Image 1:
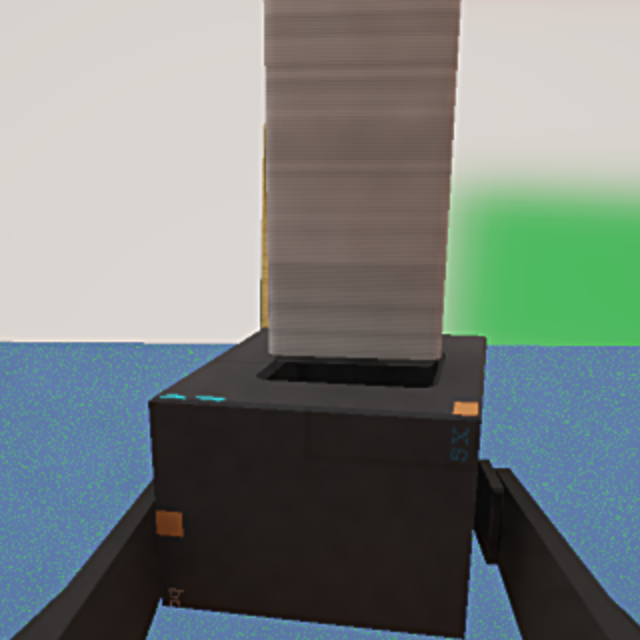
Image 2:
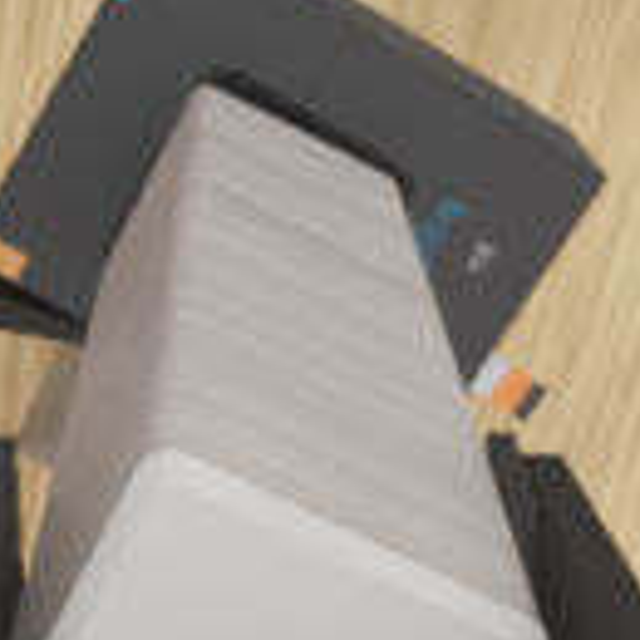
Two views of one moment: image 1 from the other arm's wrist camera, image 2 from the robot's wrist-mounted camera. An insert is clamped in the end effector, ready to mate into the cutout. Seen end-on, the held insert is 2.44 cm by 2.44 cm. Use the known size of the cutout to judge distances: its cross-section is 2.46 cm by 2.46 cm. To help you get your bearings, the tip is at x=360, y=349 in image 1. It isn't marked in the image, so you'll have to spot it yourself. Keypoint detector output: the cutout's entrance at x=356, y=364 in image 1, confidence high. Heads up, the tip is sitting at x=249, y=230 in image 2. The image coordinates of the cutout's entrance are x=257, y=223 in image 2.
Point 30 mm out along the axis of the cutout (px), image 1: x=361, y=157
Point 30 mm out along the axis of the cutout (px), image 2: x=259, y=296
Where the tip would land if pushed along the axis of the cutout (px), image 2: x=248, y=225
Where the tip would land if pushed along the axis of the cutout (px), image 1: x=359, y=365
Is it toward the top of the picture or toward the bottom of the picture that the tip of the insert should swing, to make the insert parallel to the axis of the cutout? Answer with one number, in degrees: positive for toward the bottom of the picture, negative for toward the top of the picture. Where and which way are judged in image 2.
0
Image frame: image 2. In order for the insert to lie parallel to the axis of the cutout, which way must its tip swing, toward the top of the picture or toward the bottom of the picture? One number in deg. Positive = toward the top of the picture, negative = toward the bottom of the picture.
0
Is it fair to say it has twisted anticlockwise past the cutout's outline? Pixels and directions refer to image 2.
Yes
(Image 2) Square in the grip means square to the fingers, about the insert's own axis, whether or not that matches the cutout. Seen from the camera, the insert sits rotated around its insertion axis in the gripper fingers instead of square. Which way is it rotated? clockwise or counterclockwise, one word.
clockwise
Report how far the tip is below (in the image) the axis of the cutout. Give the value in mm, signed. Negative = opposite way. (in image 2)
0.2
